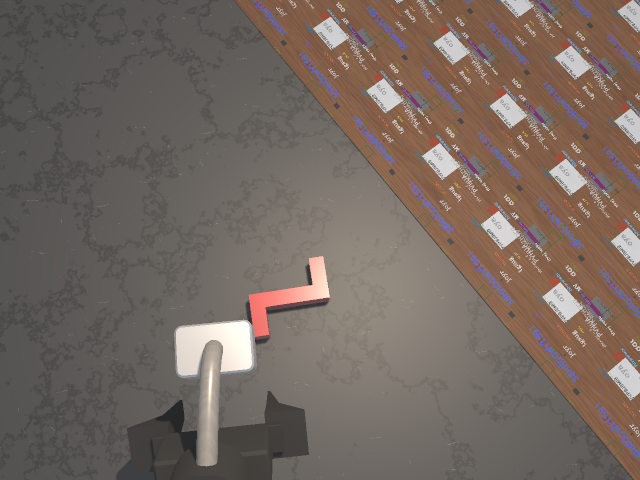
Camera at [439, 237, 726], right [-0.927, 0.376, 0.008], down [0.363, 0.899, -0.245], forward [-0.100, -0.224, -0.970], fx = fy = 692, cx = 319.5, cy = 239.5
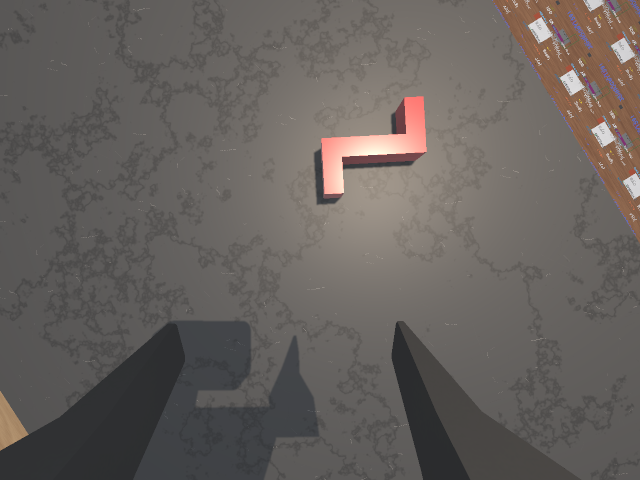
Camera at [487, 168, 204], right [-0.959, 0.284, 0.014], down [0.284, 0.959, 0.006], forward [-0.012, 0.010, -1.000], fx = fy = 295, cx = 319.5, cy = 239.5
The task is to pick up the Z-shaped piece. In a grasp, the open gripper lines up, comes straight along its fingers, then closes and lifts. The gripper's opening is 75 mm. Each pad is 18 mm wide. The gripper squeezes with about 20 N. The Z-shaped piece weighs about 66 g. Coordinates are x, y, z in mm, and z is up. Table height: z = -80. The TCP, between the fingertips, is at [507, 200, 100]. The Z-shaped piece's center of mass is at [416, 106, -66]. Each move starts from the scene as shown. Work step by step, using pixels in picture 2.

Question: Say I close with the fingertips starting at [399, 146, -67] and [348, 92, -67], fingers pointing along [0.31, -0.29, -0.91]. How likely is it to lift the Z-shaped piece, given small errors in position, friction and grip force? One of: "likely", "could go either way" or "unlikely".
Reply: Open fingertips: [401, 187] and [437, 115]
Their height above the table: 13 mm
Way in: clear.
The fingers overlap it by 15 mm from their tips.
They meet a corner or a slope.
That's too steep for friction to hold.
Answer: unlikely

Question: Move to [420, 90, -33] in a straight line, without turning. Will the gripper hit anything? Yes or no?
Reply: Path of the gripper's tip: [287, 339] to [367, 121]
Height above the table: 180 mm to 47 mm
Nothing is in the way.
Answer: No
